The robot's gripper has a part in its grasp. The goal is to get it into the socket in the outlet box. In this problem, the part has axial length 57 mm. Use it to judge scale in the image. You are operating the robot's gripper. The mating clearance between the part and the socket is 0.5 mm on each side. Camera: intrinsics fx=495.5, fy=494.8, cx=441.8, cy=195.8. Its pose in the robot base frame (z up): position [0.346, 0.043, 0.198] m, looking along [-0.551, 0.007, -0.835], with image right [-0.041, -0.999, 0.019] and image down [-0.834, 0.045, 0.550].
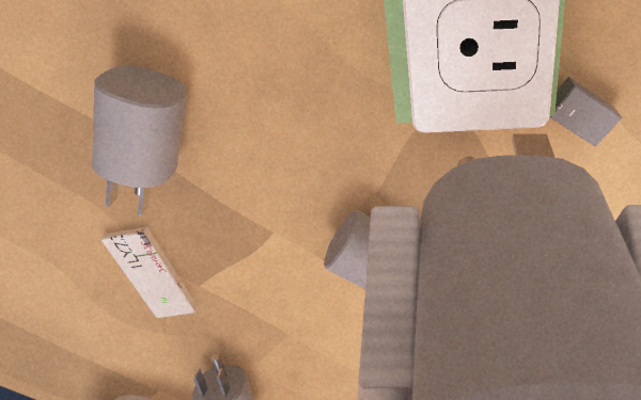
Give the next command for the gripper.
Tilt the part's tail end 3.0° towards the camera, pivoting on its leading end. Twist it 2.3° counterclockwise, as seen from its tail end. Shift the part 4.9 mm right and 1.2 mm towards the camera. Then push it straight in.

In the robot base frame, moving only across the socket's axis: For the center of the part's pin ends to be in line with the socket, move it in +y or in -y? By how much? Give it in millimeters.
-y, 4.4 mm

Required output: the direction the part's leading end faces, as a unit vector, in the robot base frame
[0.06, -0.01, -1.00]

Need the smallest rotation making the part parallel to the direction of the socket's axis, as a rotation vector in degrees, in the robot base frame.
[1, 3, 0]

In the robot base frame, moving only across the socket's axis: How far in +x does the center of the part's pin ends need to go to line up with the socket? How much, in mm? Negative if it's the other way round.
2.5

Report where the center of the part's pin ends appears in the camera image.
[499, 165]

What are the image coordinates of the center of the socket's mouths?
[488, 46]

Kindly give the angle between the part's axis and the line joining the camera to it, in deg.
33.8°

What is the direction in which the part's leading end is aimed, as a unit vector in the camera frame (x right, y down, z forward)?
[-0.01, -0.60, 0.80]

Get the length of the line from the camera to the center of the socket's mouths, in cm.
15.9 cm

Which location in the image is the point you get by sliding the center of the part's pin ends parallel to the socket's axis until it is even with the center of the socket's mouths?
[473, 55]

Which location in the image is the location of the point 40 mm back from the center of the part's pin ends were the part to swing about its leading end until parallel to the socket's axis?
[535, 321]

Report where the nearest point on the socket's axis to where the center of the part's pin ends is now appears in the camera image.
[522, 152]

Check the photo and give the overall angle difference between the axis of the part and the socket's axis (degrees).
3.4°
